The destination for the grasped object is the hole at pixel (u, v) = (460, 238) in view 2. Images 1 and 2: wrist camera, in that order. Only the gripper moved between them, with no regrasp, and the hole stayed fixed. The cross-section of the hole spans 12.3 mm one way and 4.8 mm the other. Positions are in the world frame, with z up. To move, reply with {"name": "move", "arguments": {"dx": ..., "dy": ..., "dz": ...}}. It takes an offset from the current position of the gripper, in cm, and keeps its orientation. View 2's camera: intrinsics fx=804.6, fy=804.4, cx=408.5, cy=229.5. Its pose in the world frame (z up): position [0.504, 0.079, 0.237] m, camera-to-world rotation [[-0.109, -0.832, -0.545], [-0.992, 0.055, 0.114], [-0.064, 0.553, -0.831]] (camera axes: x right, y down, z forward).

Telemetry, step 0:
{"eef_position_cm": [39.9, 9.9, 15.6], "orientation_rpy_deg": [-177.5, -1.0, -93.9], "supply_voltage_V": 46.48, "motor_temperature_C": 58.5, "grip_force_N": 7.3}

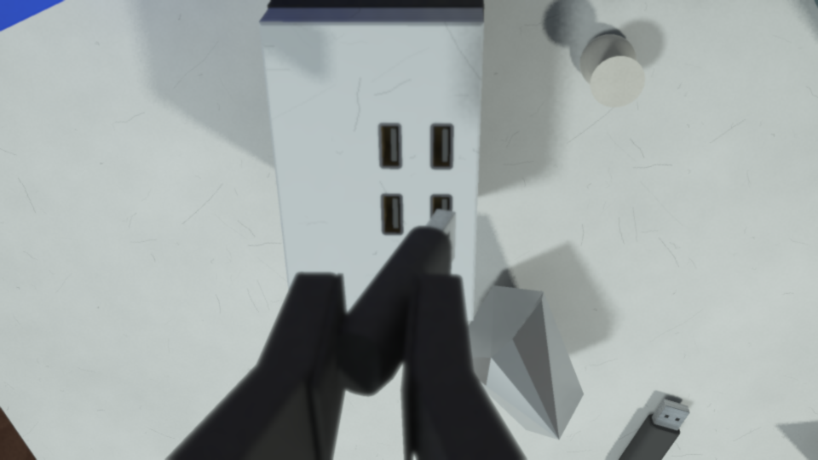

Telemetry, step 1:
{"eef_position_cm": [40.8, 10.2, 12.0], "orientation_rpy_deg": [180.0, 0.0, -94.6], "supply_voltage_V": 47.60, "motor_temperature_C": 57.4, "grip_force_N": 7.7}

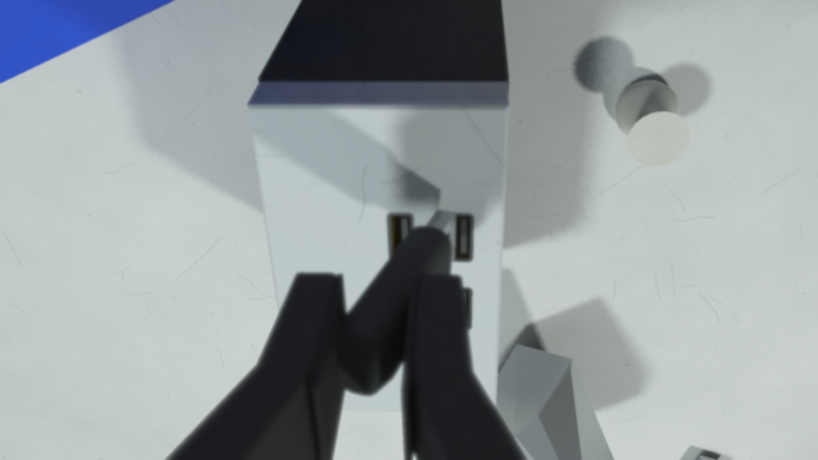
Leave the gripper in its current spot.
{"name": "move", "arguments": {"dx": 0.0, "dy": 0.0, "dz": 0.0}}
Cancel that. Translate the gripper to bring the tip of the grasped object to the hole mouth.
{"name": "move", "arguments": {"dx": -0.5, "dy": -0.3, "dz": -0.5}}
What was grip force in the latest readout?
7.7 N
